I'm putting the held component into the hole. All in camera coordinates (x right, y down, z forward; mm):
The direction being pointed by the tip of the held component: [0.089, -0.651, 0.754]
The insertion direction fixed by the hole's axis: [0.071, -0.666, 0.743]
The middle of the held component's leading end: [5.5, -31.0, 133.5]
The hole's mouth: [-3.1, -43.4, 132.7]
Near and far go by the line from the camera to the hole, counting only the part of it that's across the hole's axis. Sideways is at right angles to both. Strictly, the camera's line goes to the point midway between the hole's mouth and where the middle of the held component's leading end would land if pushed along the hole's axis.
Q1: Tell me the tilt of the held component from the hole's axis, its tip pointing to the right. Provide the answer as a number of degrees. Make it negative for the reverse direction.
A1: 1.1
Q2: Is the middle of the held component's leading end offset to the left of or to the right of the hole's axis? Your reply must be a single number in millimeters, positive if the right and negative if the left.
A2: 10.3
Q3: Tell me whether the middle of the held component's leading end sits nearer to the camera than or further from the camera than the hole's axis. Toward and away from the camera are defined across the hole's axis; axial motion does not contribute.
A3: Further
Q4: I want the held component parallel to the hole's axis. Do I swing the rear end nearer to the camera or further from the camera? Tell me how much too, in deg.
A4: 0.9° further
